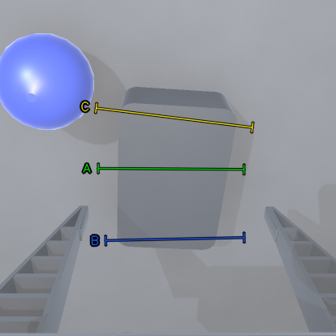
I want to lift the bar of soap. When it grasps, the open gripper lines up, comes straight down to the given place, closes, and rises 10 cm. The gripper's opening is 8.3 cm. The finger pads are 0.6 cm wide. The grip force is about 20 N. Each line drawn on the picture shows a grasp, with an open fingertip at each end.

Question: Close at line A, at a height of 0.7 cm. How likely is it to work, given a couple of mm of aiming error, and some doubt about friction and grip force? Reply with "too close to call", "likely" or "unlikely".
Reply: likely
